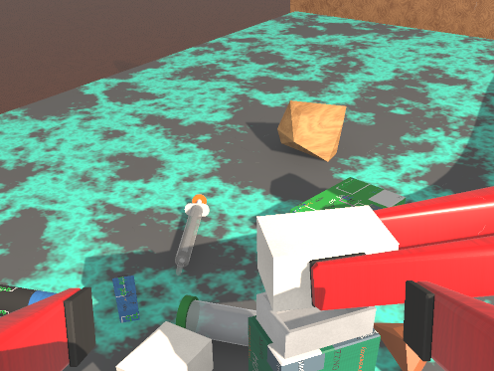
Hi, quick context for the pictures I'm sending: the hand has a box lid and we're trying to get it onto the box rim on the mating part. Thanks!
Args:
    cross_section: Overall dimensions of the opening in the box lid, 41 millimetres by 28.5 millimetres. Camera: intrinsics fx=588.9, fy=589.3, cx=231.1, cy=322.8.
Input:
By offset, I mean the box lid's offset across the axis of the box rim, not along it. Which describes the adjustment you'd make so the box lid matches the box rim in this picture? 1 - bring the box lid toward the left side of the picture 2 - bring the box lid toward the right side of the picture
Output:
1

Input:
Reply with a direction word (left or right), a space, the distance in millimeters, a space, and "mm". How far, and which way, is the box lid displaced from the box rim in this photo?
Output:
right 1.6 mm

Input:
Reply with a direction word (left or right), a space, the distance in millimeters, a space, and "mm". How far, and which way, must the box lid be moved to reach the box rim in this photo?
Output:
left 1.6 mm

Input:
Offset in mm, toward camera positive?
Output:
3.5 mm

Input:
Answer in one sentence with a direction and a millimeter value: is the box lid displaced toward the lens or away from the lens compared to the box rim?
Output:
It is displaced 3.5 mm toward the lens.

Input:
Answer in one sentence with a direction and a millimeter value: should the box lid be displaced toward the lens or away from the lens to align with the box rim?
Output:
It should be displaced 3.5 mm away from the lens.

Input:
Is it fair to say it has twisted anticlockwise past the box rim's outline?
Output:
No

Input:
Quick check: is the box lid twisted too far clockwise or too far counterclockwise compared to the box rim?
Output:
clockwise

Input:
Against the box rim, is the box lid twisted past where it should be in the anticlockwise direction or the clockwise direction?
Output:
clockwise

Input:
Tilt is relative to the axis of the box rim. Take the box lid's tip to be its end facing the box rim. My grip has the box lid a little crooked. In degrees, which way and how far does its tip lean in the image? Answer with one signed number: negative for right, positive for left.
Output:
-2°

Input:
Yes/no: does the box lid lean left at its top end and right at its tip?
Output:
yes

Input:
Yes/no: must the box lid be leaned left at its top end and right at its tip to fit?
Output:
no

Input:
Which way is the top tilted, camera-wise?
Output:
Away from the camera.

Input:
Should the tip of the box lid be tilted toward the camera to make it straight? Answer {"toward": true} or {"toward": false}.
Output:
{"toward": false}
